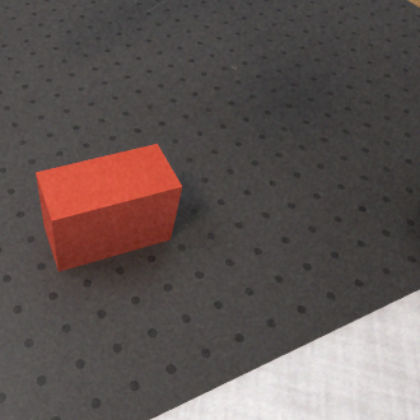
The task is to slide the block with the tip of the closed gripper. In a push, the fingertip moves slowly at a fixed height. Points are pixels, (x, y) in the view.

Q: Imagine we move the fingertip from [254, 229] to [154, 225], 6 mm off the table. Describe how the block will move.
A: It slides along with almost no turn.
